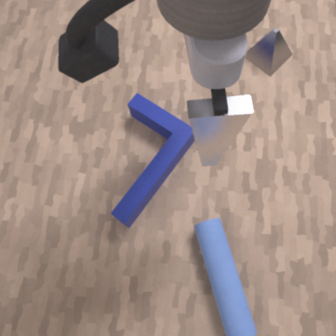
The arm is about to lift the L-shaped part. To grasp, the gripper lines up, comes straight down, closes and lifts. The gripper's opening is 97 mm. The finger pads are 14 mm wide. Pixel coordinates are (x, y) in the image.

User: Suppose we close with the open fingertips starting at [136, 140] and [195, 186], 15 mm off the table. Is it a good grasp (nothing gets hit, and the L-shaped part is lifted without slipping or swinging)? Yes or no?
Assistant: Yes
